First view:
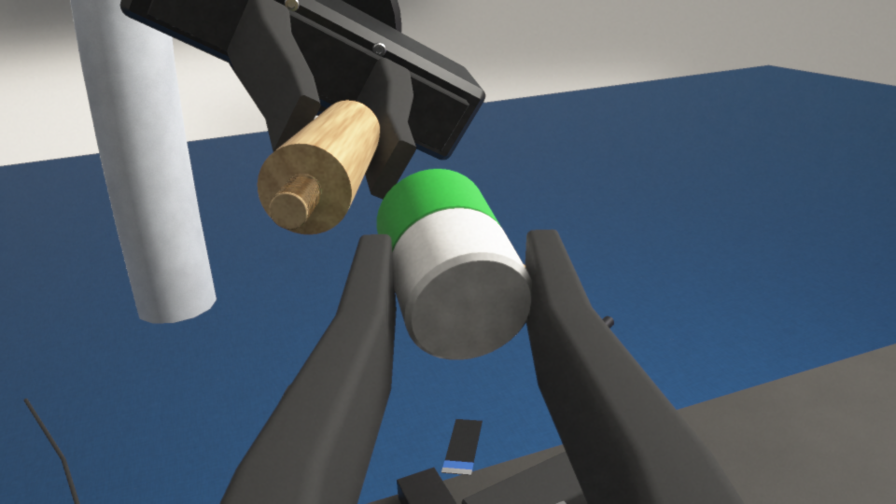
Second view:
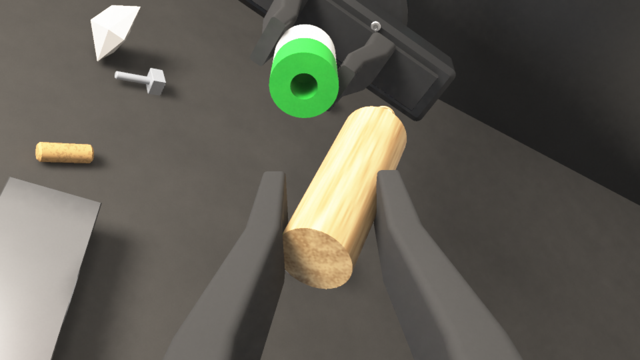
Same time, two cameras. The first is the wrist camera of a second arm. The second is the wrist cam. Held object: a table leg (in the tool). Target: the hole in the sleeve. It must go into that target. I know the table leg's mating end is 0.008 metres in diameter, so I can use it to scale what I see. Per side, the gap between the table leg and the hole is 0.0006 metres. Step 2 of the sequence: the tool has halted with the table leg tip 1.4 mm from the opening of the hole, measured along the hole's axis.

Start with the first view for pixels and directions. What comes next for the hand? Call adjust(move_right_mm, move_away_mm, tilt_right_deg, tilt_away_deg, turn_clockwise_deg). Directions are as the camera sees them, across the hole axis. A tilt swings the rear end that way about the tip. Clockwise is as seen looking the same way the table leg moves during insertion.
adjust(27.4, 9.6, -13, -14, 0)

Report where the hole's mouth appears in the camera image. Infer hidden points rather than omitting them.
(431, 219)

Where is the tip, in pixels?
(288, 211)

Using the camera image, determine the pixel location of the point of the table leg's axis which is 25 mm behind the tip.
(315, 176)

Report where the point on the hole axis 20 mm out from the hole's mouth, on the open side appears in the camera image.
(412, 176)

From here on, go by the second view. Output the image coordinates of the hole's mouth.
(303, 86)

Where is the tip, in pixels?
(384, 116)

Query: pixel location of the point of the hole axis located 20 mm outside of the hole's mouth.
(302, 112)

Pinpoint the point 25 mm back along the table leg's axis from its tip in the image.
(366, 153)

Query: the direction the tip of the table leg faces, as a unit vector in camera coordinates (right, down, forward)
[0.32, -0.55, 0.77]

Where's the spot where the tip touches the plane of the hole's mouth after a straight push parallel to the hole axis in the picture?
(383, 114)

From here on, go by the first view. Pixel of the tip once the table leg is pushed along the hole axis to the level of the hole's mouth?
(288, 215)

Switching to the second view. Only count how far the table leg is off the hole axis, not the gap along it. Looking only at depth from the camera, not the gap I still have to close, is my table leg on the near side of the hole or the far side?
It's on the far side.

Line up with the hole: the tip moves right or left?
left

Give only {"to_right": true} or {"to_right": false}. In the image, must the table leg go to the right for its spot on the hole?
{"to_right": false}
